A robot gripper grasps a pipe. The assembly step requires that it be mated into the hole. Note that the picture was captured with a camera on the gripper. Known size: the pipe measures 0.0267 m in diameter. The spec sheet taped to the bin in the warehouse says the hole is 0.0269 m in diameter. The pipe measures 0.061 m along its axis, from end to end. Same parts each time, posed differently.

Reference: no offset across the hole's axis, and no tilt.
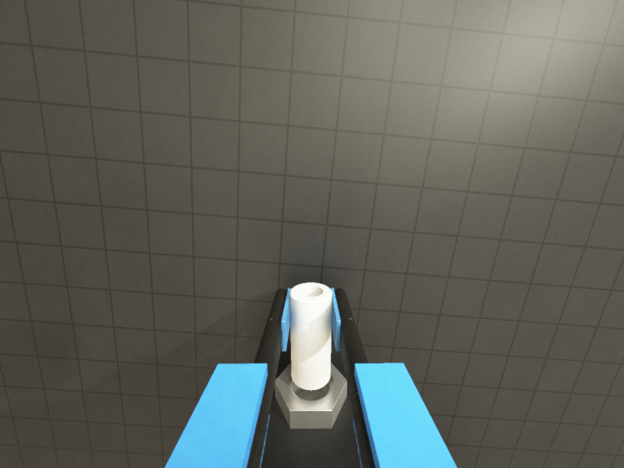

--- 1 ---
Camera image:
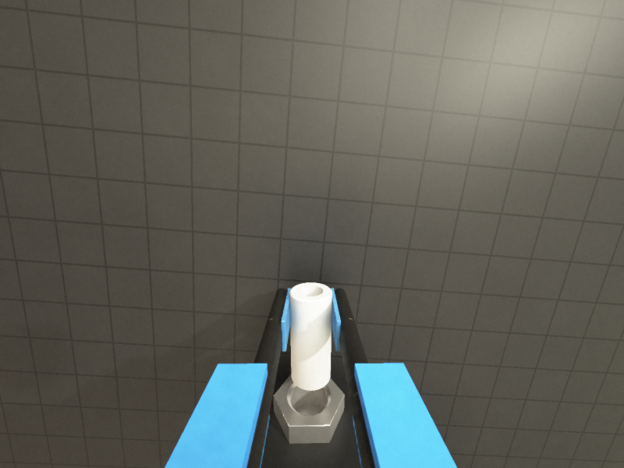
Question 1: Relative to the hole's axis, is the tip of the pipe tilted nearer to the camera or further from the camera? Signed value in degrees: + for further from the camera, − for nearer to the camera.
0
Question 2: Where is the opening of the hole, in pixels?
(309, 394)

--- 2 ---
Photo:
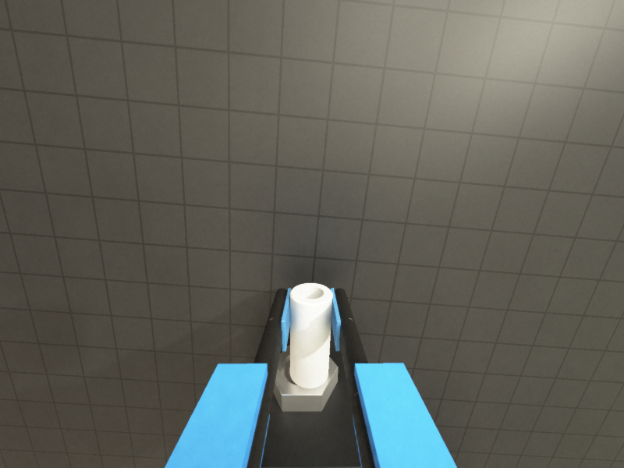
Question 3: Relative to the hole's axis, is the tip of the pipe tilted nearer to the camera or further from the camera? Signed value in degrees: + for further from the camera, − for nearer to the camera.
0
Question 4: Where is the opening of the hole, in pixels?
(302, 366)

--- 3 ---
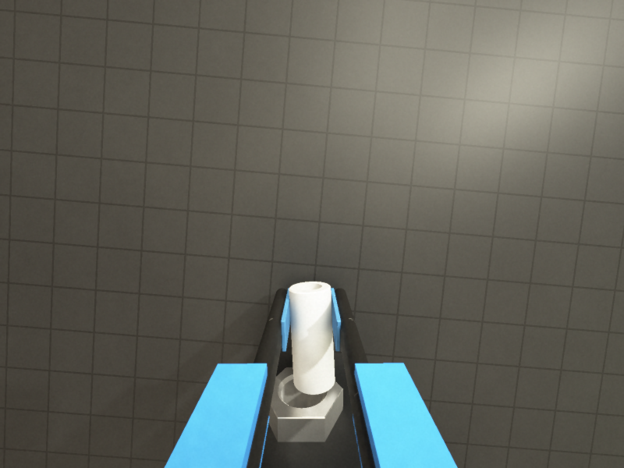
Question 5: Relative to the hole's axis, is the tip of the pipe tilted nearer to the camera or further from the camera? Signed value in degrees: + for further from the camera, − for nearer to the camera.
0
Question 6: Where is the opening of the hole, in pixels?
(302, 388)

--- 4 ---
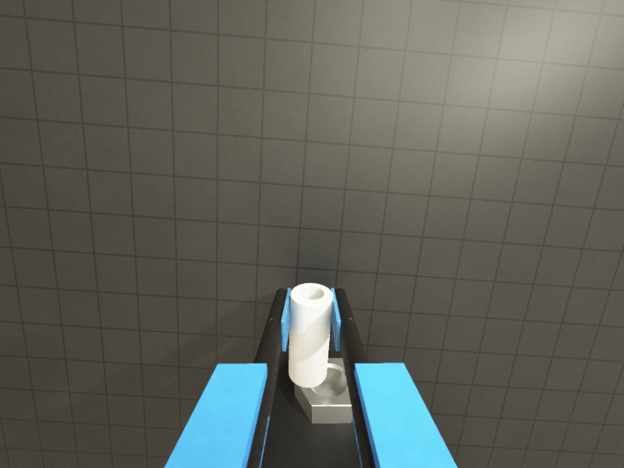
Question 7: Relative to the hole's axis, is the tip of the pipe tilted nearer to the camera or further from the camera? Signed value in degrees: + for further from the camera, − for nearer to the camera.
6
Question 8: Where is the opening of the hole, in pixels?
(328, 378)

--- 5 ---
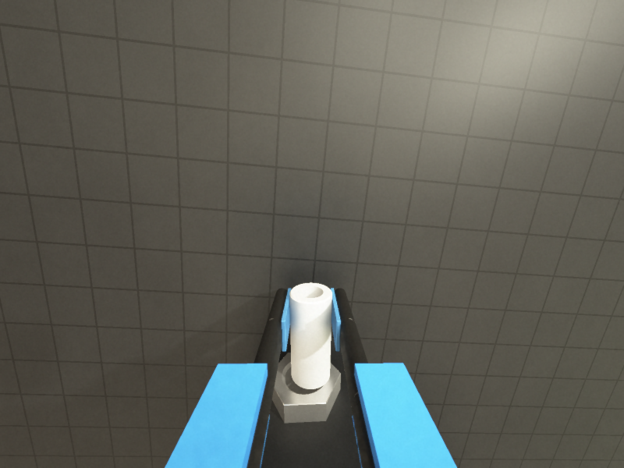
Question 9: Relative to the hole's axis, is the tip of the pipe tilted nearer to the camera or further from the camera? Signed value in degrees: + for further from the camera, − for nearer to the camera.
1
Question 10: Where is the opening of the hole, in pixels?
(304, 374)

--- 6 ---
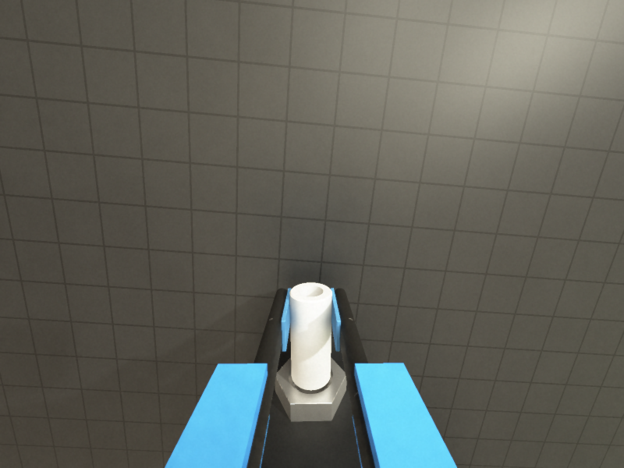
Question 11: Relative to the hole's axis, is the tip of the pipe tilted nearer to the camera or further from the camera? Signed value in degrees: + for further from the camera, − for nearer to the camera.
0
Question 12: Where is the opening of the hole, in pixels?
(310, 374)

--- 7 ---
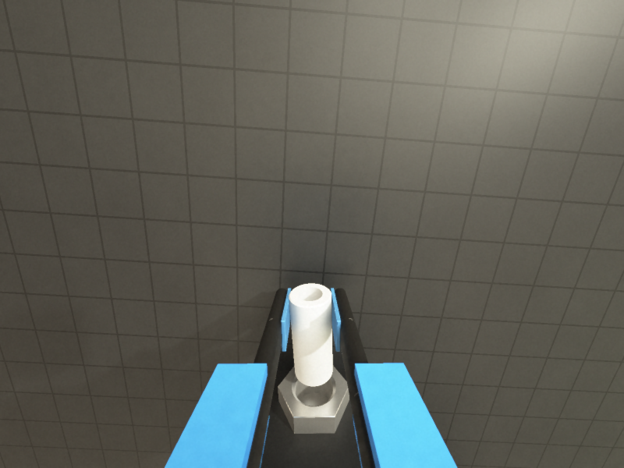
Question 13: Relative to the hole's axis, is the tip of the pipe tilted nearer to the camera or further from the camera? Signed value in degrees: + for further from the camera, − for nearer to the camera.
3
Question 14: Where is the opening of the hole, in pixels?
(313, 385)
